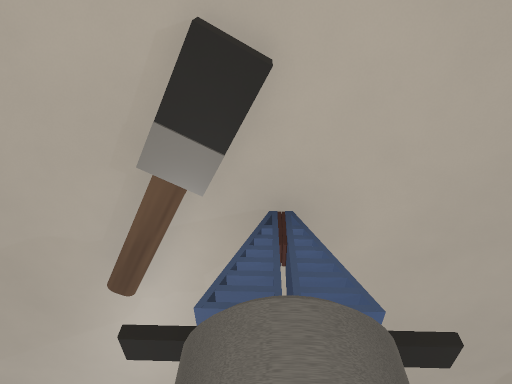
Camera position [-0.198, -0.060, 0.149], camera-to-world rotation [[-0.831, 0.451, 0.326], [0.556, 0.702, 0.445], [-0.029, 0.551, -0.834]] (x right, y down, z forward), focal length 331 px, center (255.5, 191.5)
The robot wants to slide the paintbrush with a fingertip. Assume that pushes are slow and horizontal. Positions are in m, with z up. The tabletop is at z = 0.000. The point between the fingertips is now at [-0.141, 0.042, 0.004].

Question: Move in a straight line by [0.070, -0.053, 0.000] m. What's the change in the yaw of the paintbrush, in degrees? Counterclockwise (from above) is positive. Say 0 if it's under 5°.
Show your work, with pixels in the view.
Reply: The push goes from [280, 222] to [122, 212].
In the view, it goes mostly left.
The center of mass is at [172, 177].
The push's line passes below the center of mass.
Pushing left, below the center of mass, turns it clockwise.
Answer: -25

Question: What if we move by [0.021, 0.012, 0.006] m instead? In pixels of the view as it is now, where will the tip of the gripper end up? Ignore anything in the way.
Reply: [259, 257]

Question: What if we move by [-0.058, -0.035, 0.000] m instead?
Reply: [349, 117]
